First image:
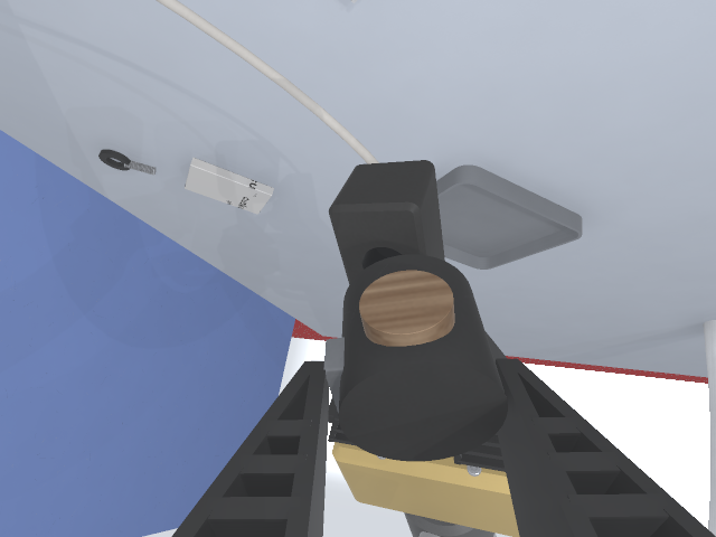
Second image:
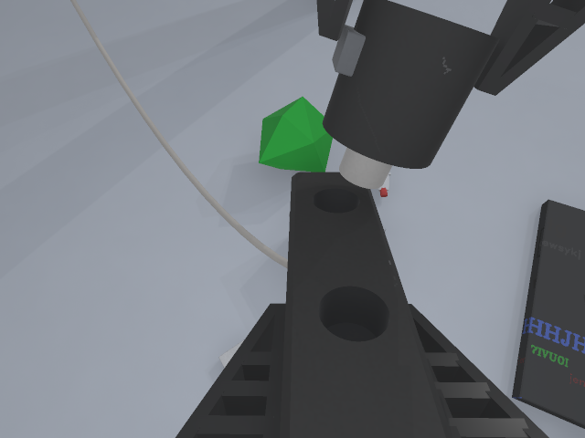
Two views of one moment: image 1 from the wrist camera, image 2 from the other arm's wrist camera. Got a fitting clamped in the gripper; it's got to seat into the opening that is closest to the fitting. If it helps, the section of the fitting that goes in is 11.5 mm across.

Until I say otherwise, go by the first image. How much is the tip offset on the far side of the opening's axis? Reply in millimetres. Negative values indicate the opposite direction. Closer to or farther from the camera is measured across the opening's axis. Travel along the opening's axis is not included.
-4
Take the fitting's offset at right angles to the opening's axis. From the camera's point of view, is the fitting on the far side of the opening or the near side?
The near side
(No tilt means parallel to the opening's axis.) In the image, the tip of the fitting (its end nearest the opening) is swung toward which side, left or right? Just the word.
left
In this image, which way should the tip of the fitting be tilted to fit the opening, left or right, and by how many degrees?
Right, 15 degrees
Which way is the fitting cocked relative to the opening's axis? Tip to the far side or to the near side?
Far side
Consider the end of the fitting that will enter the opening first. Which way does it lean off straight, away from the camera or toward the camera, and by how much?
Away from the camera, 7°
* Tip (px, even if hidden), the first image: [403, 276]
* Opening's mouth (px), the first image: [385, 266]
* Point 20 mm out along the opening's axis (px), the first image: [362, 328]
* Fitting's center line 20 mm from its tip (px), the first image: [412, 343]
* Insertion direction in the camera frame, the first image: [0.28, -0.63, 0.72]
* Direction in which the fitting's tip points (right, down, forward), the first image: [0.00, -0.61, 0.79]
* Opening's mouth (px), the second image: [335, 200]
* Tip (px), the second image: [360, 176]
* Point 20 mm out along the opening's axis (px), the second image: [340, 121]
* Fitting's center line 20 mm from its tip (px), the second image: [395, 96]
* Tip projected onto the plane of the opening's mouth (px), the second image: [358, 196]
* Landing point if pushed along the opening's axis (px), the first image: [408, 261]
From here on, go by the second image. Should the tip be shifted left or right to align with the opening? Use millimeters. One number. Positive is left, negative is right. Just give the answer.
5
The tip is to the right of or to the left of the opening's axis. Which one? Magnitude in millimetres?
5 mm right
